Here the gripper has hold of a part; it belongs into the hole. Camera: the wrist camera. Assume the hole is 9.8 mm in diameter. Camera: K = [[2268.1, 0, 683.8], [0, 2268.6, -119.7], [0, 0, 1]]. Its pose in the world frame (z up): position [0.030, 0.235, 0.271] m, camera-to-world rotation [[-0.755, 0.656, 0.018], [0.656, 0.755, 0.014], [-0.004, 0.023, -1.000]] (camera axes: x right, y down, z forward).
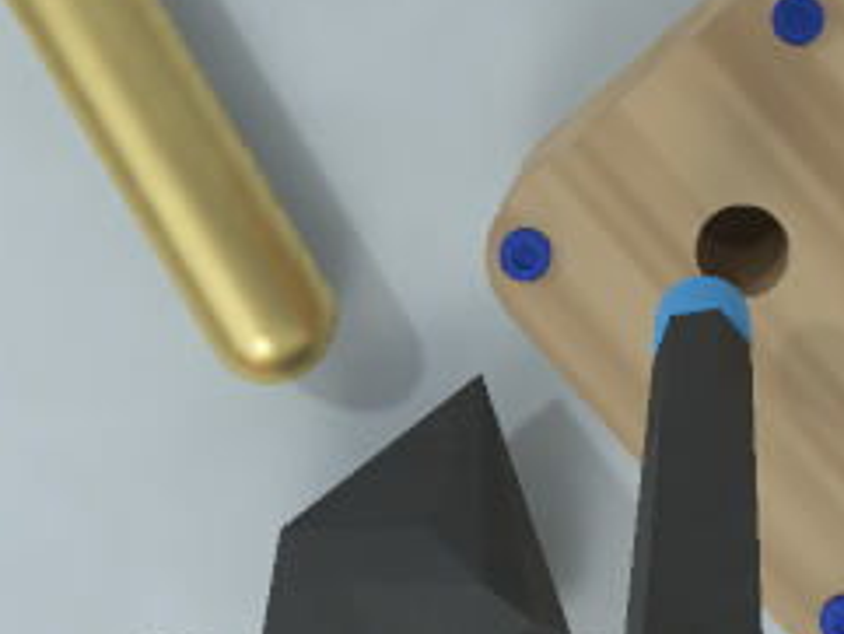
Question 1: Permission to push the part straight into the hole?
No. Swing the part's tail end 4° toward the top of the picture, pivoting on its leading end. Shift the part 4 mm to the right and 4 mm toward the top of the picture. Then slide it straight in.
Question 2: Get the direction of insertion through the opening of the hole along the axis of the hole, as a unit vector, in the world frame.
[0.00, 0.00, -1.00]
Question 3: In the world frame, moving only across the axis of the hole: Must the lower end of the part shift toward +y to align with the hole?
no
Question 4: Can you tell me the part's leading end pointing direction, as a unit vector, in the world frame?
[-0.06, -0.04, -1.00]
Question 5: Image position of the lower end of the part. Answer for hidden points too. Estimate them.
(703, 319)
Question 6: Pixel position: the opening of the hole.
(742, 251)
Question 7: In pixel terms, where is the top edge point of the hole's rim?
(742, 204)
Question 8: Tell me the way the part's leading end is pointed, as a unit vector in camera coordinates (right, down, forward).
[0.02, -0.09, 1.00]
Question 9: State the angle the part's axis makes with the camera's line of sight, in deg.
16
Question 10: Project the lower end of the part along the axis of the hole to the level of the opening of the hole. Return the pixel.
(702, 293)
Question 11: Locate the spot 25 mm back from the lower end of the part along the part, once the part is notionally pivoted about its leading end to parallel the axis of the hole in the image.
(704, 382)
